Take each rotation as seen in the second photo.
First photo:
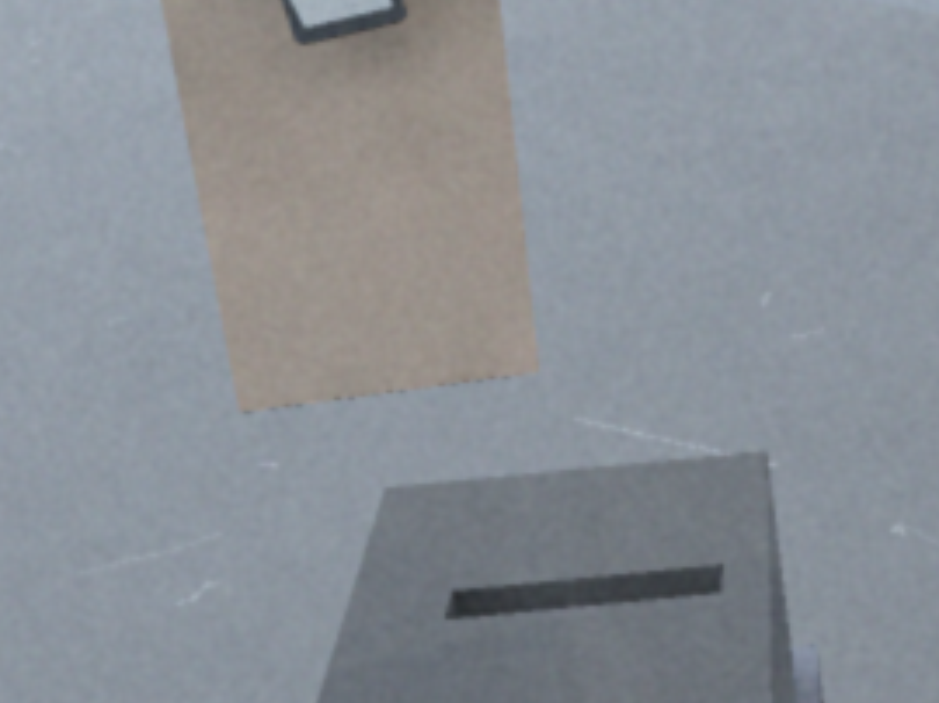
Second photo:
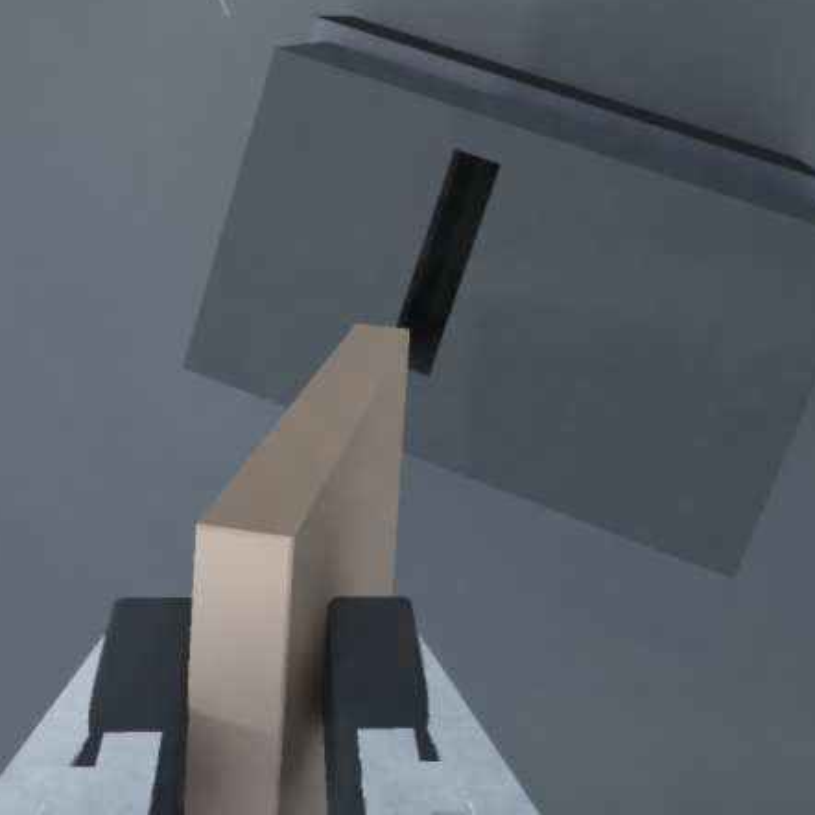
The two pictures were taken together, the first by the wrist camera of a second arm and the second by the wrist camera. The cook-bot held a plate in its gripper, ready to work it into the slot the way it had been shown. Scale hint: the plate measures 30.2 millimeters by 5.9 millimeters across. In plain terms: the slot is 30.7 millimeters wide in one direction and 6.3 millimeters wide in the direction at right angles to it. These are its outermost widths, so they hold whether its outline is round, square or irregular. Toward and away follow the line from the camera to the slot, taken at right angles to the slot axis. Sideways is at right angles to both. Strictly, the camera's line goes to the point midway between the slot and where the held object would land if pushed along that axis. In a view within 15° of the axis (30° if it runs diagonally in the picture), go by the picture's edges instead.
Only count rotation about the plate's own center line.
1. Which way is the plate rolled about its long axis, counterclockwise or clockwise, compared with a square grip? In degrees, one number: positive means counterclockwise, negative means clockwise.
-2
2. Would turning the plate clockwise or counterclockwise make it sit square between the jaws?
counterclockwise
